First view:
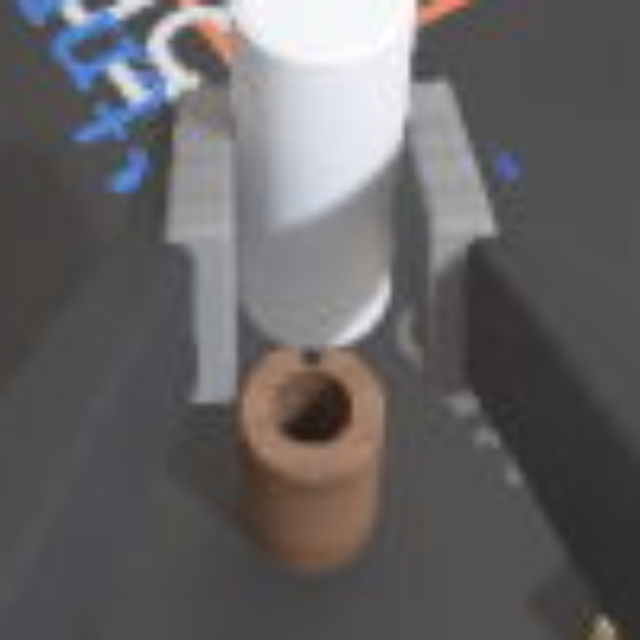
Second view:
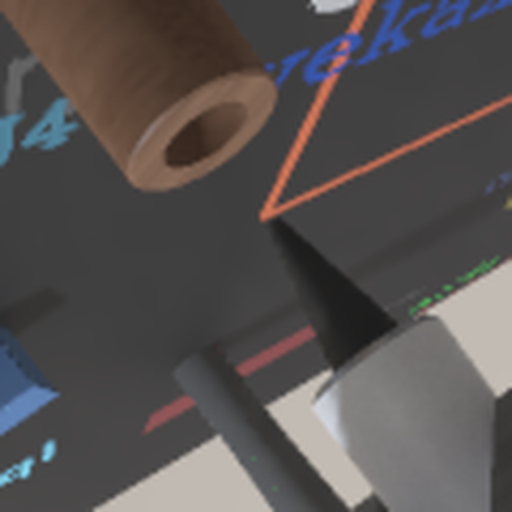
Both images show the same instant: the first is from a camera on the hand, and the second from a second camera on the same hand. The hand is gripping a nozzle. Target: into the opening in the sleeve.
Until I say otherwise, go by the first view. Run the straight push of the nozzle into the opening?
Yes. It's lined up and straight, so push it straight in.
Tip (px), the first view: x=311, y=362
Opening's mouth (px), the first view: x=312, y=407
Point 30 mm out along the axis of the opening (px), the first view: x=315, y=287
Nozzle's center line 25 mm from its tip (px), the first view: x=314, y=255
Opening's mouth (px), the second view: x=206, y=135
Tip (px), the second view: x=273, y=222
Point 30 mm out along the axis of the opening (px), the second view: x=369, y=358
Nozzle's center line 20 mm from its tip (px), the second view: x=381, y=369
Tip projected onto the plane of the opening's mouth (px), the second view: x=208, y=134
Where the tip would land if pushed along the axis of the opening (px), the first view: x=310, y=405

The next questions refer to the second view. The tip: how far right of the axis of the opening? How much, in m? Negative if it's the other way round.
0.0003
